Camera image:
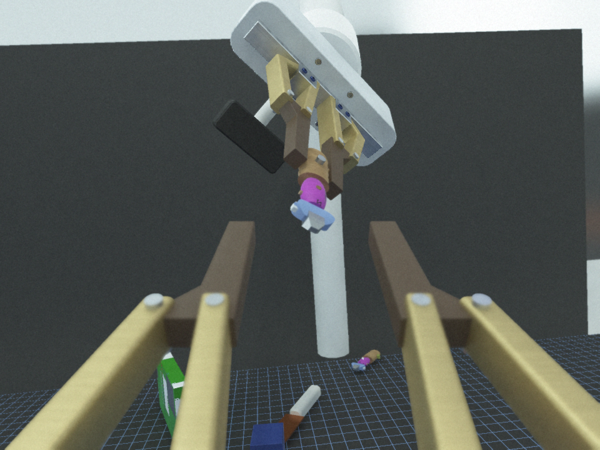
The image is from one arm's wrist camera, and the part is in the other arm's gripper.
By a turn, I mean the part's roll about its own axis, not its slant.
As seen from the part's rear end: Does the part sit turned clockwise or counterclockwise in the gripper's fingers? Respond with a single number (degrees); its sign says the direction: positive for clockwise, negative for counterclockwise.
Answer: 13.9

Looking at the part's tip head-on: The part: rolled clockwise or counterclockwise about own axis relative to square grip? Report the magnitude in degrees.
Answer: 13.9° counterclockwise

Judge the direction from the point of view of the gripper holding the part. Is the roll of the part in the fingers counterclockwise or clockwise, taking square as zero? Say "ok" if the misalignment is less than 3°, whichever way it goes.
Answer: Clockwise
